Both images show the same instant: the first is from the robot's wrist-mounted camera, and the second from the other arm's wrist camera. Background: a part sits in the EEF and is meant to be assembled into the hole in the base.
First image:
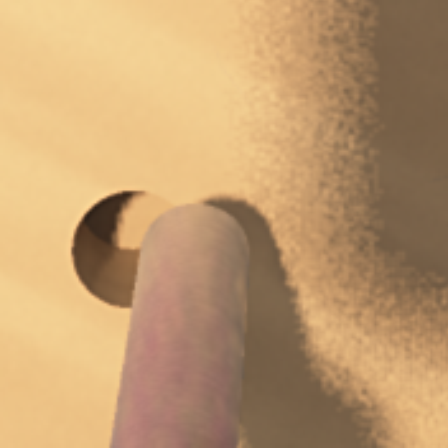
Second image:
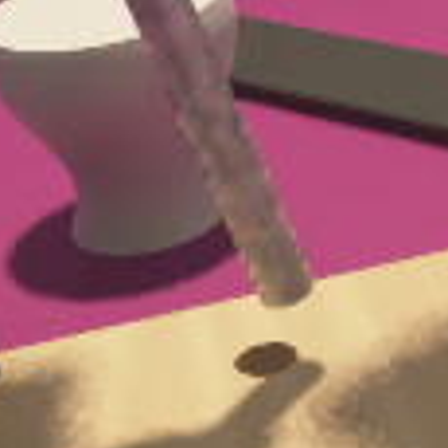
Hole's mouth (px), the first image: (132, 249)
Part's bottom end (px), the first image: (195, 253)
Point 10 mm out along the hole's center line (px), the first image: (132, 295)
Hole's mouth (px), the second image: (266, 359)
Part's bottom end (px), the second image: (287, 291)
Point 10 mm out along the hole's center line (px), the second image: (251, 284)
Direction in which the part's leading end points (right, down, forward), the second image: [0.35, 0.79, 0.51]
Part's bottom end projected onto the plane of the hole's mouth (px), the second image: (300, 360)
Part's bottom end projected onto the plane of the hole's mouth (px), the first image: (191, 213)

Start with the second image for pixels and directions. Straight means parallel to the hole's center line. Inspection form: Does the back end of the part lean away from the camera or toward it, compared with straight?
The back end leans 2° toward the camera.

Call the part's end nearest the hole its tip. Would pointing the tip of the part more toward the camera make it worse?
No

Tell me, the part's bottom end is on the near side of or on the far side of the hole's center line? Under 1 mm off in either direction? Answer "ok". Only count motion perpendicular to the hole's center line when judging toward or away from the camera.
Near side

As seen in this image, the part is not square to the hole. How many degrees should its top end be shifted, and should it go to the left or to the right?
12 degrees, to the right

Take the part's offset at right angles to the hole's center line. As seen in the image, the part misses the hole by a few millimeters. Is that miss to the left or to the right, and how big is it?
To the right, 3.9 mm

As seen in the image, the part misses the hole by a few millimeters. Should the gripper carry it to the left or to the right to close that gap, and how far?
To the left, 3.9 mm

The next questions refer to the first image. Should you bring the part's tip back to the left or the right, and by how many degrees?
The left, 5°

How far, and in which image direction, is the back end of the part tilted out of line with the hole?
5° to the left
